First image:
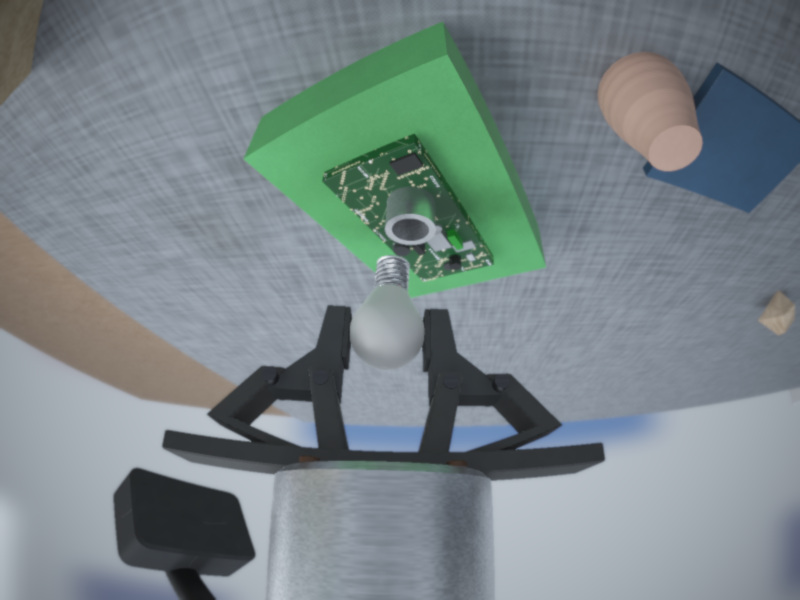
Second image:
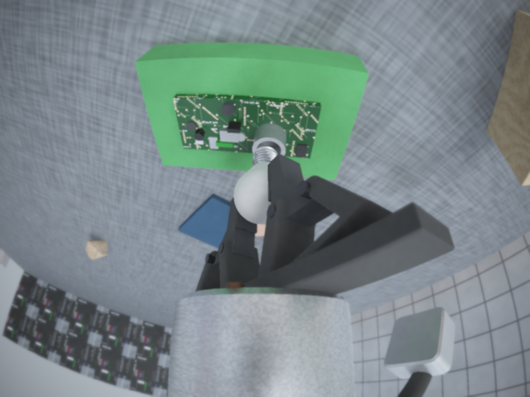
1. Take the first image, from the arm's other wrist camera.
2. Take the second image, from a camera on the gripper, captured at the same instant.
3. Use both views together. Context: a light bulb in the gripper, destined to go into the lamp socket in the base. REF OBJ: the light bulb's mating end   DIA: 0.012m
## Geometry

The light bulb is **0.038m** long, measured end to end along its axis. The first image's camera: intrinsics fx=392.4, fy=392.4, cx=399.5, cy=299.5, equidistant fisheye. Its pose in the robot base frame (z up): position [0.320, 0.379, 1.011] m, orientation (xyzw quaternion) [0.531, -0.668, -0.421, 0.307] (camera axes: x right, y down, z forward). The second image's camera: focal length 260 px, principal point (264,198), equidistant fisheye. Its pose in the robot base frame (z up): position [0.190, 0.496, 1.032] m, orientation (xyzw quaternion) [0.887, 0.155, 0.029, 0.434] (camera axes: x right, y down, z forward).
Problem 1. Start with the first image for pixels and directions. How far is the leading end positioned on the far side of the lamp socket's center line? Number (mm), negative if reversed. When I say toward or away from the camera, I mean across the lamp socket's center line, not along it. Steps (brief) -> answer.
The first image: leading end at (393,263), lamp socket at (410,230)
The second image: leading end at (265,155), lamp socket at (268,150)
Let g be the gap along the axis, d the offset away from the first image's camera, and s the offset to the right in the first image
s ≈ -5.6 mm
In the first image it looks 12.0 mm out along the axis: 0.79 g + 0.61 d + 0.02 s = 12.0
In the second image it looks -1.3 mm across the axis (right is positive): -0.88 d - 0.48 s = -1.3
Solving: g = 11.8 mm, d = 4.5 mm
So: 4.5
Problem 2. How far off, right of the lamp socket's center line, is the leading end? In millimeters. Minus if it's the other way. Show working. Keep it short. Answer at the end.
Leading end at (393,263), lamp socket at (410,230)
Gap along the axis ≈ 11.8 mm
Pushed straight in, it lands at (394,236)
Its miss has a component of 15.4 px left
Scale that way ≈ 2.76 px/mm
Offset = 15.4 / 2.76 = 5.6 mm
So: -5.6
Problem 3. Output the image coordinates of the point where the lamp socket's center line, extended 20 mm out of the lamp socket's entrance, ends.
(409,278)
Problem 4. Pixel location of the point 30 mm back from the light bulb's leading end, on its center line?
(386,343)
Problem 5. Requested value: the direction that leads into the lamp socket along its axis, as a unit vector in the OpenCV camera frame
[0.04, -0.89, 0.46]
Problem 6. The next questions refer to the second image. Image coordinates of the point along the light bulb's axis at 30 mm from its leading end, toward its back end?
(261,202)
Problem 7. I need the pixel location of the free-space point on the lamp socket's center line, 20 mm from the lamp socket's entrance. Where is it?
(265,177)
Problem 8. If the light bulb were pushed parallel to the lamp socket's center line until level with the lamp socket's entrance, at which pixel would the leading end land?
(267,140)
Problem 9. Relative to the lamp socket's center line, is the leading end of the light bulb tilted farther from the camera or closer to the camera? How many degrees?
farther, 1°
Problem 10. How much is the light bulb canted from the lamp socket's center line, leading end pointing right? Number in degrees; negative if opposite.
-2
